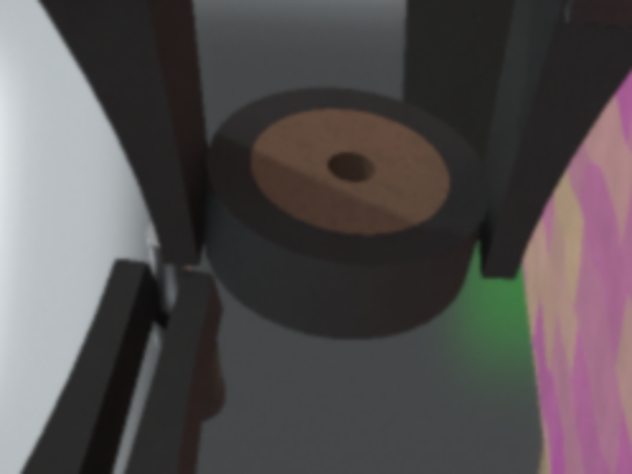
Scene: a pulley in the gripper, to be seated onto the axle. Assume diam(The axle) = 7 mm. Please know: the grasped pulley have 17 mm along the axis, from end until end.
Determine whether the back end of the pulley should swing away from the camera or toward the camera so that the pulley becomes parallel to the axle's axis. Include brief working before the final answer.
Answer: Leading end at [338, 242]
10 mm back along its center line: [345, 200]
If it were straight, that would be at [339, 207]
The difference has a component of 7.5 px away from the camera
At about 4.56 px/mm, that's 7.5 / 4.56 = 1.6 mm
Its back end leans asin(1.6 / 10) = 9° that way, so its leading end points toward the camera
So: Toward

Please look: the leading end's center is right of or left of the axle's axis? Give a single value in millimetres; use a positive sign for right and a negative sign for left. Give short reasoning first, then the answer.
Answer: Leading end at [338, 242], axle at [165, 232]
Gap along the axis ≈ 4.8 mm
Pushed straight on, it lands at [337, 258]
Its miss has a component of 169.1 px right
Scale that way ≈ 5.57 px/mm
Offset = 169.1 / 5.57 = 30.4 mm
So: 30.4

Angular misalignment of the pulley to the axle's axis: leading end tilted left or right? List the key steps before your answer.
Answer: Leading end at [338, 242]
10 mm back along its center line: [345, 200]
If it were straight, that would be at [339, 207]
The difference has a component of 7.1 px right
At about 5.87 px/mm, that's 7.1 / 5.87 = 1.2 mm
Its back end leans asin(1.2 / 10) = 7° that way, so its leading end points left
So: Left

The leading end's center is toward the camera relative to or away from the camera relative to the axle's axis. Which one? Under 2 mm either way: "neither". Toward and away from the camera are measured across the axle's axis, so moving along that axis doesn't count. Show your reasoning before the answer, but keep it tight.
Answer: Leading end at [338, 242], axle at [165, 232]
Gap along the axis ≈ 4.8 mm
Pushed straight on, it lands at [337, 258]
Its miss has a component of 40.8 px toward the camera
Scale that way ≈ 4.37 px/mm
Offset = 40.8 / 4.37 = 9.3 mm
So: Toward

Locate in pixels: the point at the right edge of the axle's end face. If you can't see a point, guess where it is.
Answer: [185, 230]

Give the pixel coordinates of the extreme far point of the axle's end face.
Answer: [165, 217]

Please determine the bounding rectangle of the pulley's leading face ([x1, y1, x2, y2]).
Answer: [203, 161, 467, 343]

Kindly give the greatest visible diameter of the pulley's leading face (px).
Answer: 266 px

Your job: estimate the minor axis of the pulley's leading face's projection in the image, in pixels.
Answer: 178 px

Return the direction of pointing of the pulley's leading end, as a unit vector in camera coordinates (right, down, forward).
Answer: [-0.17, 0.75, 0.64]

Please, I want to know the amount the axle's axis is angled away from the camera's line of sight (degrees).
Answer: 39°

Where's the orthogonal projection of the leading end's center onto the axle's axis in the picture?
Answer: [162, 215]
